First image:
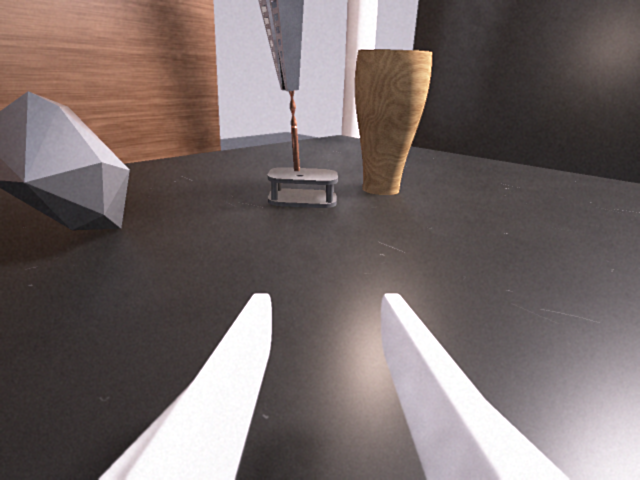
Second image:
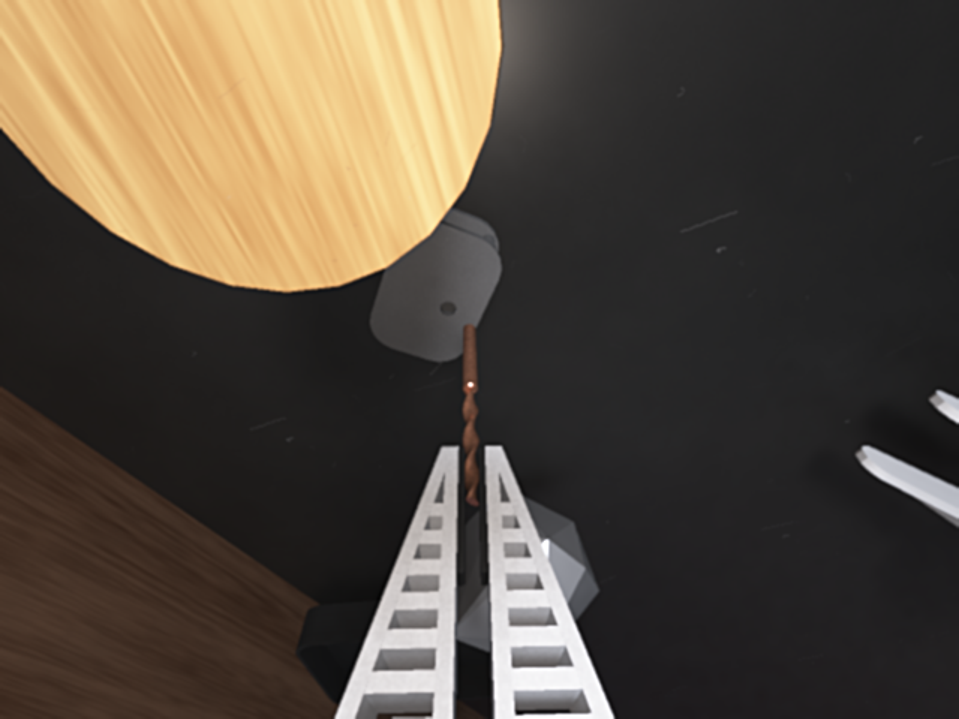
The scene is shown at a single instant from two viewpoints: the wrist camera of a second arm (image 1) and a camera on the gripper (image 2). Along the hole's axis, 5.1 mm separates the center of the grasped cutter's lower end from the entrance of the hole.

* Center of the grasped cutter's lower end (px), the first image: (296, 170)
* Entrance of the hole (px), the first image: (299, 175)
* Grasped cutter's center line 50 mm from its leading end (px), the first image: (291, 94)
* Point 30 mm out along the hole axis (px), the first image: (300, 132)
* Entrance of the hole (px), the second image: (448, 309)
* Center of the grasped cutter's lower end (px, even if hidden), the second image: (469, 328)
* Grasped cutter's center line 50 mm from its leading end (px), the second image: (471, 443)
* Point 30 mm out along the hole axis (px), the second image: (444, 359)
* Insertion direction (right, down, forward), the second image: [-0.02, -0.58, 0.82]
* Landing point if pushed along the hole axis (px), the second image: (469, 320)
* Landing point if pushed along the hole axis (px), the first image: (296, 178)

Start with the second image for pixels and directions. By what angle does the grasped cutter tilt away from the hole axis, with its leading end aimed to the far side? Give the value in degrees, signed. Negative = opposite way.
-5

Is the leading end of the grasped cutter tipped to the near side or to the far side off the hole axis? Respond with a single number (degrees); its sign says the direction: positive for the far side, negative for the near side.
-5

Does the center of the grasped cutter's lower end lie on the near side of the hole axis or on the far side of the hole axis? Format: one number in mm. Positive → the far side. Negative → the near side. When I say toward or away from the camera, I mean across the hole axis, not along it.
+4

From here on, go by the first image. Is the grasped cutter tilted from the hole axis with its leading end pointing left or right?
Right
